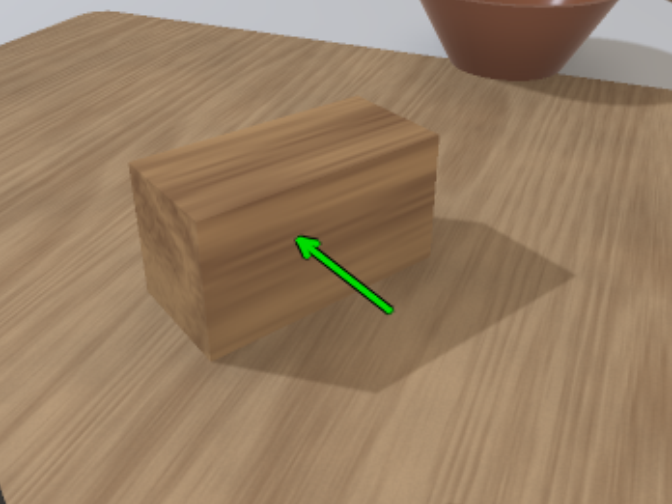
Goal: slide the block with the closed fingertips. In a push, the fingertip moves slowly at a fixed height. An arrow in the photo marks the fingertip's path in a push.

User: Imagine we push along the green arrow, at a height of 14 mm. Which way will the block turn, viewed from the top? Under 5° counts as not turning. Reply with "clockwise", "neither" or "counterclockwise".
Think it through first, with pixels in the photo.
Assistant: The push goes from (389, 310) to (299, 240).
In the photo, it goes mostly left.
The center of mass is at (292, 213). Projected to the push's height, it's at (293, 234).
The push's line passes through the center of mass.
Pushing left, through the center of mass, slides it with almost no turn.
Answer: neither
